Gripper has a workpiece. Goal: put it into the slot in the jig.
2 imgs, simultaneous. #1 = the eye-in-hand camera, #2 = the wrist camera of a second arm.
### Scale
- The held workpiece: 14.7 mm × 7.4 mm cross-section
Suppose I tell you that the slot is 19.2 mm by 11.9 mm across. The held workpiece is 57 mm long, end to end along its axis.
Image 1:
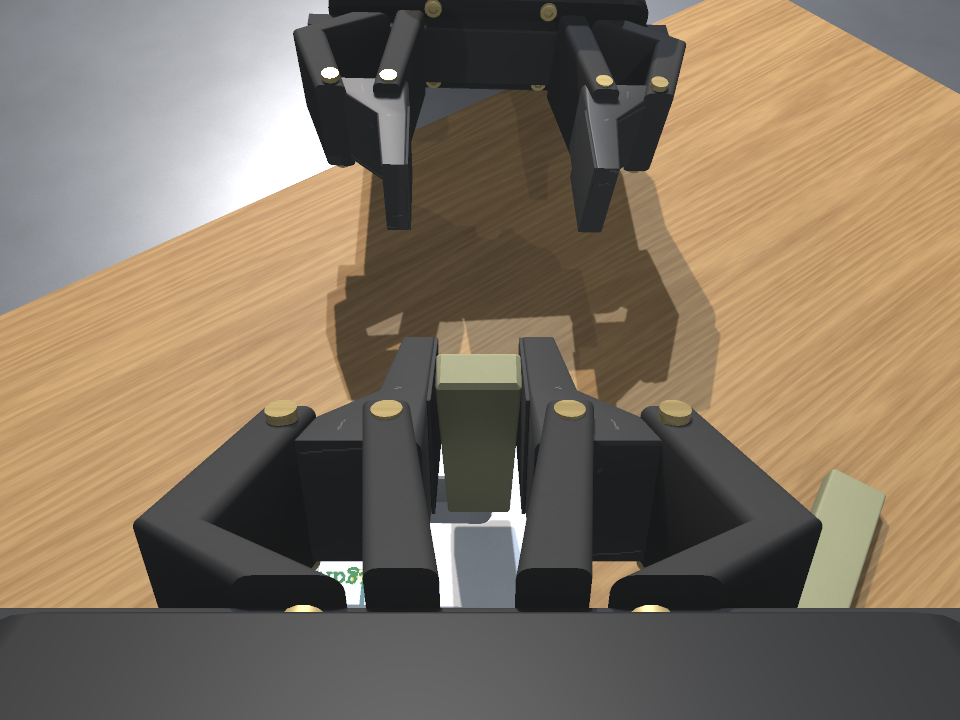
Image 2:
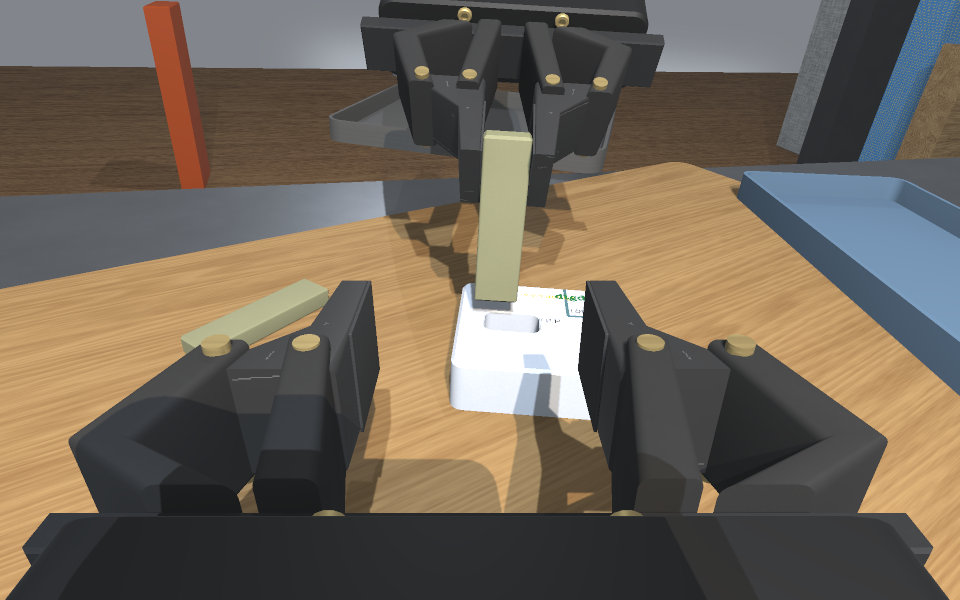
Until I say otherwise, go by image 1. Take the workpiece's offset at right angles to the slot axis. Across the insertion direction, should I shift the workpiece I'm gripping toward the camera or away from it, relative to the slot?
I should shift it away from the camera.

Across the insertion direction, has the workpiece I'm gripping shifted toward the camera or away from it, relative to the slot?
It has shifted toward the camera.

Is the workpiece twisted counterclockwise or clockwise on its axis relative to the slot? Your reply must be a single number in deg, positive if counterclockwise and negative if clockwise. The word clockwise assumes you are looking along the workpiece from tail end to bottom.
1

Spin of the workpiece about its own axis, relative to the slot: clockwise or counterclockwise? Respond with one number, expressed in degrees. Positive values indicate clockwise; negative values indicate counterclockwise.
-1

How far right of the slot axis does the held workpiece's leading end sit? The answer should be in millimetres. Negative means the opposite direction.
6.2

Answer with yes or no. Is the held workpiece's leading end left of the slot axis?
no
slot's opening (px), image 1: (453, 500)
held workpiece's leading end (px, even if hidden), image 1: (478, 498)
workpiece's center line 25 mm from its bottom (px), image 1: (478, 452)
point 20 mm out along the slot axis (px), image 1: (451, 466)
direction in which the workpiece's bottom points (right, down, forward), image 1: [0.00, 0.56, 0.83]
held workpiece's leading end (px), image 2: (495, 297)
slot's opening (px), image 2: (511, 321)
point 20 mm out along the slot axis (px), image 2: (516, 271)
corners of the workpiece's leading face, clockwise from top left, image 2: (477, 292), (514, 294), (514, 302), (476, 300)
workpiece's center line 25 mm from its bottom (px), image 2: (500, 231)
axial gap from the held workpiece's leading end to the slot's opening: 7.7 mm
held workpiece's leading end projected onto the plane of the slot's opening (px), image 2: (494, 316)
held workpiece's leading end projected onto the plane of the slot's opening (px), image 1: (478, 510)
